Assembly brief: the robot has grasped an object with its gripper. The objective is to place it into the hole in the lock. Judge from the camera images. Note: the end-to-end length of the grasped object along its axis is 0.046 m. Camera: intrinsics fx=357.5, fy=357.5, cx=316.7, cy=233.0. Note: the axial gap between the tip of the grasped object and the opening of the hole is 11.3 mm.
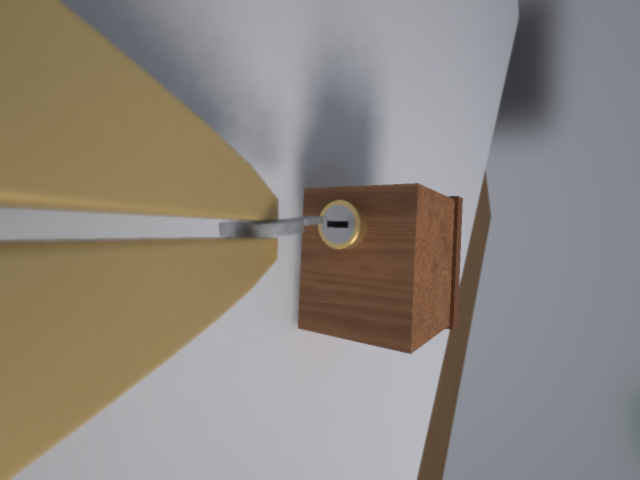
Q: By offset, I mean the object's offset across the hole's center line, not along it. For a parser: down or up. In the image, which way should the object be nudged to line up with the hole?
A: down

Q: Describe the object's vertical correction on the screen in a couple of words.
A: Move it down

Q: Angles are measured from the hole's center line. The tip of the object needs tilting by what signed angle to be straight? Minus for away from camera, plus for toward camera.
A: +8°

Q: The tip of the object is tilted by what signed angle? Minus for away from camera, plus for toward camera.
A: -8°

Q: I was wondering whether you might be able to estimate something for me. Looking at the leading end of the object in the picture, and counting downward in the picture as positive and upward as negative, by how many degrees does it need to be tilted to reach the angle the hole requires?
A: +7°

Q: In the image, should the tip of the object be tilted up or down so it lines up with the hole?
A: down

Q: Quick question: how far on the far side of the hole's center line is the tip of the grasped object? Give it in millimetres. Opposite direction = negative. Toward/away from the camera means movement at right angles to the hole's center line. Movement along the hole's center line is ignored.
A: -0.2

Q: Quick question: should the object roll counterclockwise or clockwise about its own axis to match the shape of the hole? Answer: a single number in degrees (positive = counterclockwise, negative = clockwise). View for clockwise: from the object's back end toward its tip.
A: -1

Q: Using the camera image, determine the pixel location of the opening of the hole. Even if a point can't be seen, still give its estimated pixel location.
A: (337, 224)

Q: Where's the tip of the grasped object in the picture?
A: (322, 218)

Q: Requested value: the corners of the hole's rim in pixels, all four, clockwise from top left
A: (327, 220), (348, 221), (348, 228), (326, 227)

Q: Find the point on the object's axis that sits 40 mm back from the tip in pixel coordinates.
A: (251, 228)

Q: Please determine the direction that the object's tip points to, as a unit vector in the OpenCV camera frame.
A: [0.45, -0.10, 0.89]

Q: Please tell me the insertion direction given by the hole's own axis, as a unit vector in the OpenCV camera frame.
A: [0.56, 0.03, 0.83]

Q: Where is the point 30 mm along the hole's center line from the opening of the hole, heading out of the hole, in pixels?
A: (287, 219)

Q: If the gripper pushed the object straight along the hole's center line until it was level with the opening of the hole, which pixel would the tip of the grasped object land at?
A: (338, 220)

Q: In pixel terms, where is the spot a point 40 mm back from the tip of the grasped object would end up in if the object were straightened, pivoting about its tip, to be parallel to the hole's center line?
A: (237, 208)
